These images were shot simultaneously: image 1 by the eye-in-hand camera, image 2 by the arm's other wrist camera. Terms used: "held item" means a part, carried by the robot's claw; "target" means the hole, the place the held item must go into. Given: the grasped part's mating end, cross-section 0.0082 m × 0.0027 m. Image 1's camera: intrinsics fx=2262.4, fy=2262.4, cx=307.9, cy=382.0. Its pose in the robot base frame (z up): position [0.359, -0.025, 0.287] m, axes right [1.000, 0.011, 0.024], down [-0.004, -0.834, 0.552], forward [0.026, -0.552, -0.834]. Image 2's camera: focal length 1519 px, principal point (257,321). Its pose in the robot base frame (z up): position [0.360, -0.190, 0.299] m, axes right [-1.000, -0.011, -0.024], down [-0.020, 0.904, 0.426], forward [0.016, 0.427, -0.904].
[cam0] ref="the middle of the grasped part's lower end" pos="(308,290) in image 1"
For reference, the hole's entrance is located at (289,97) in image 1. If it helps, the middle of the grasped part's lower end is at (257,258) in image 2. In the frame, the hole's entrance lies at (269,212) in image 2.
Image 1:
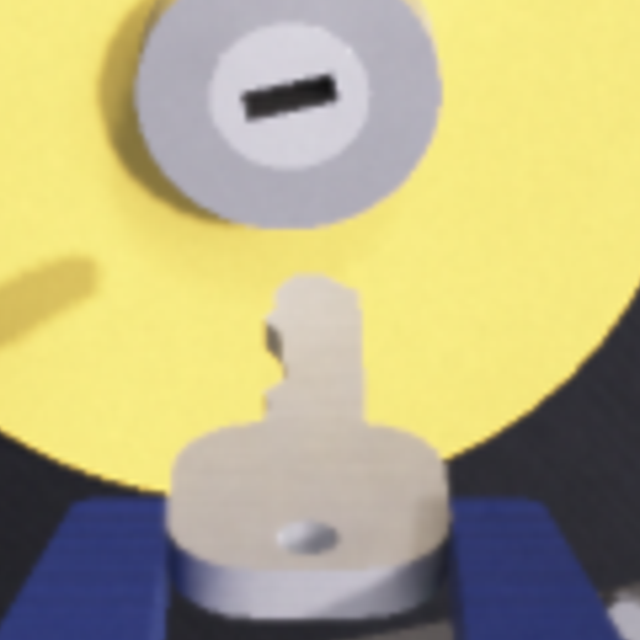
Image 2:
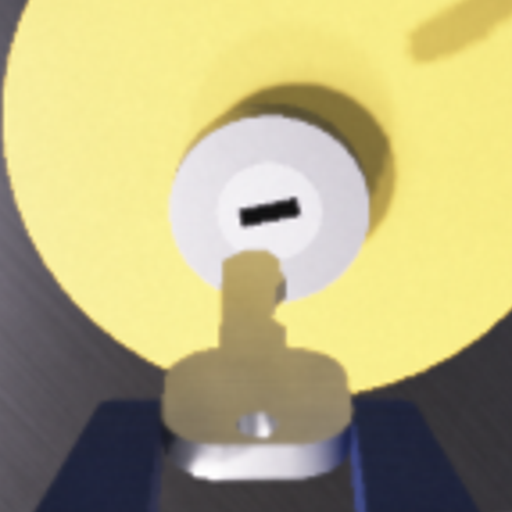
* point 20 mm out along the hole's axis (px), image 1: (293,206)
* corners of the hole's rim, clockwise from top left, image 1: (239,93), (332,72), (339,101), (247,122)
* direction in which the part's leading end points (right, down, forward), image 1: [0.00, -0.49, 0.87]
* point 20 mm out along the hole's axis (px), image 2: (266,270)
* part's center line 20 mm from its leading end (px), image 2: (257,342)
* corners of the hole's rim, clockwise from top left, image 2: (236,209), (297,196), (302,216), (241,228)
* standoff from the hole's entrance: 2.6 cm
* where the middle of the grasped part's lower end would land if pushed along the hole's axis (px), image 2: (261,183)
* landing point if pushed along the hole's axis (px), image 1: (301,139)
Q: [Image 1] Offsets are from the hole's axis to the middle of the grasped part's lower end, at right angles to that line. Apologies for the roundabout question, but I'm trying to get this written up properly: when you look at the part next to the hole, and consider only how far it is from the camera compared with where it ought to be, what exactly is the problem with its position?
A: It's too far from the camera
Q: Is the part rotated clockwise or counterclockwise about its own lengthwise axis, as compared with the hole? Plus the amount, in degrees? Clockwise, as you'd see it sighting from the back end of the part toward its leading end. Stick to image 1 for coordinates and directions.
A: 13° clockwise
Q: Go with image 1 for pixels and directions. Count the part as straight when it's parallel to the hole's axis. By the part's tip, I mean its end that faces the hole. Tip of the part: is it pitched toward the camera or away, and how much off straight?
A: Away, 4°
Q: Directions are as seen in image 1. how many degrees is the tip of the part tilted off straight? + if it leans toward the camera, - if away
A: -4°
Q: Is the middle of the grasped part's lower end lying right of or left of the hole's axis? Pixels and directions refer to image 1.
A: right
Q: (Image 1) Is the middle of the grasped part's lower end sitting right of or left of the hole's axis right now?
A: right
